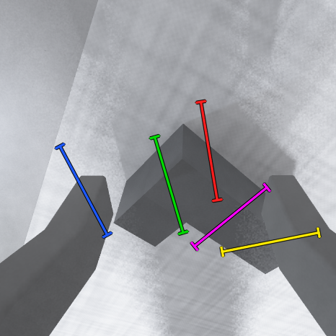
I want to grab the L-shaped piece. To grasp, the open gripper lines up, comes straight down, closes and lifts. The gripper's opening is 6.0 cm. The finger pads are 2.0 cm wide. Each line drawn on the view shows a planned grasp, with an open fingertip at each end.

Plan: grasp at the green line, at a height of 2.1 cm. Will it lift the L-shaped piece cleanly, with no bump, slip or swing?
Yes
